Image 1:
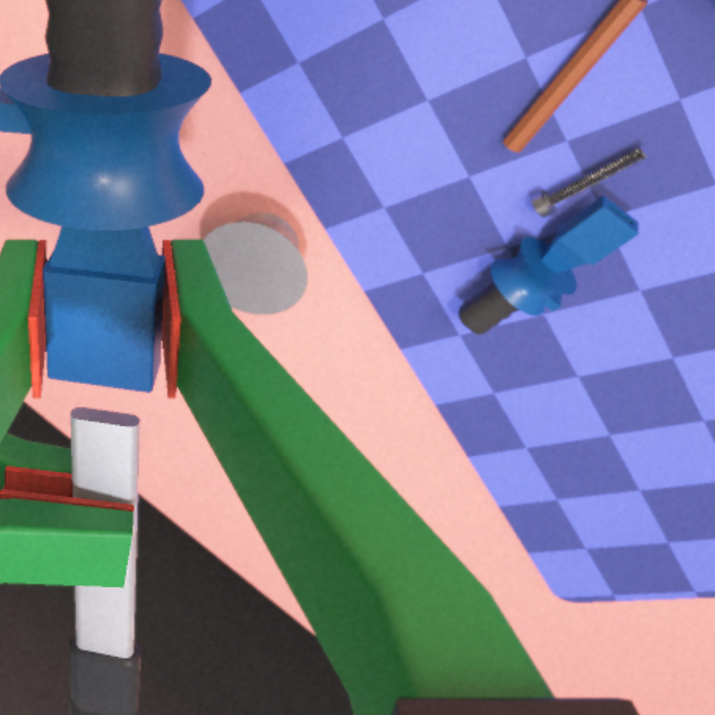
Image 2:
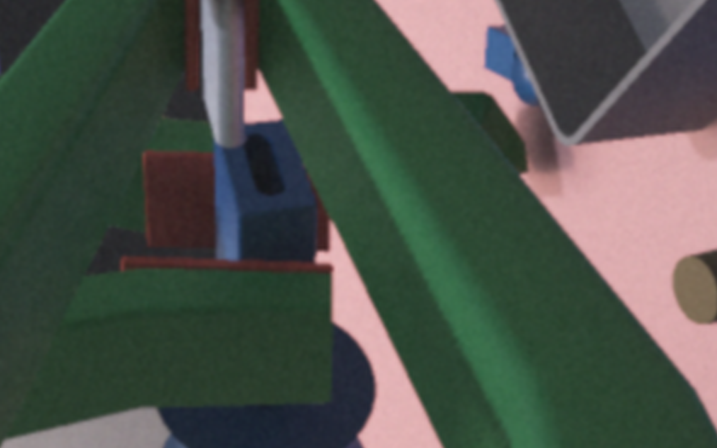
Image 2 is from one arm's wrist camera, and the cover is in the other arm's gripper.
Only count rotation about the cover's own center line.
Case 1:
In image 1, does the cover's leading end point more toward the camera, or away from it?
away
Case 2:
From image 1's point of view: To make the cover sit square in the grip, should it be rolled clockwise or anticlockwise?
anticlockwise
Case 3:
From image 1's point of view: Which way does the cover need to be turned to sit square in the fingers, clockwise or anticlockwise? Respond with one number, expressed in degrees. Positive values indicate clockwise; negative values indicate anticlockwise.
-13
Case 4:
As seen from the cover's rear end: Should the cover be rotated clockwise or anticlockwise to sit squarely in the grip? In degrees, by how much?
anticlockwise, 13 degrees
